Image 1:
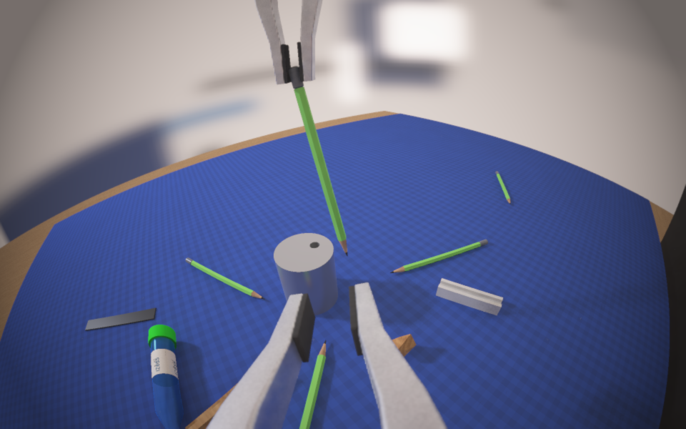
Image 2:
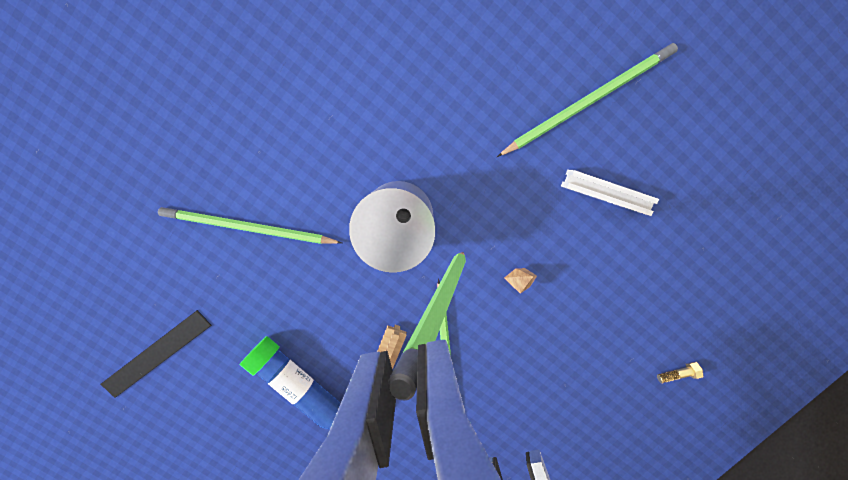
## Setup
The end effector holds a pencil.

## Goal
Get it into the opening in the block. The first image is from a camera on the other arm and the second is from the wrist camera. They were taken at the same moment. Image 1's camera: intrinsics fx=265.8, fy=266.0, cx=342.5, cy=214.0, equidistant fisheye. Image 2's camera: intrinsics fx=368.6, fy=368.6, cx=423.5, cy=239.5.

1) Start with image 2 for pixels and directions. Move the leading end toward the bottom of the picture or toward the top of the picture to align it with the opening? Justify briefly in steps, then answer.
Leading end at [463, 252], opening at [403, 215]
Gap along the axis ≈ 11.2 mm
Pushed straight in, it lands at [461, 247]
Its miss has a component of 32.1 px toward the bottom of the picture
Scale that way ≈ 1.5 px/mm
Offset = 32.1 / 1.5 = 21.4 mm
Final answer: up
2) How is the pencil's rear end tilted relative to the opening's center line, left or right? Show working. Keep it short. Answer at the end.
Leading end at [463, 252]
50 mm back along its center line: [452, 274]
If it were straight, that would be at [473, 278]
The difference has a component of 20.2 px left
At about 2.0 px/mm, that's 20.2 / 2.0 = 10.1 mm
Its rear end leans asin(10.1 / 50) = 12° that way, so its leading end points right
Final answer: left
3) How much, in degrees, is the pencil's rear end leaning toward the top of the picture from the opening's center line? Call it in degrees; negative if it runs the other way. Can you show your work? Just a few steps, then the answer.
Leading end at [463, 252]
50 mm back along its center line: [452, 274]
If it were straight, that would be at [473, 278]
The difference has a component of 3.0 px toward the top of the picture
At about 1.9 px/mm, that's 3.0 / 1.9 = 1.6 mm
Its rear end leans asin(1.6 / 50) = 2° that way, so its leading end points toward the bottom of the picture
Final answer: 2
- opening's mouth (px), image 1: [314, 245]
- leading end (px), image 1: [347, 256]
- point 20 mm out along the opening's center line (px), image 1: [312, 227]
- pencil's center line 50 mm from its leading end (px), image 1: [331, 201]
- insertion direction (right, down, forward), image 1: [0.06, 0.85, 0.53]
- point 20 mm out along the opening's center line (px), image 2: [401, 221]
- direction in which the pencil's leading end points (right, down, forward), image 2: [0.20, -0.19, 0.96]
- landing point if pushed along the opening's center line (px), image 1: [347, 265]
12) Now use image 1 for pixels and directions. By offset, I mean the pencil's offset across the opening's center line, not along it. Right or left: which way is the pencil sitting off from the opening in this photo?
right
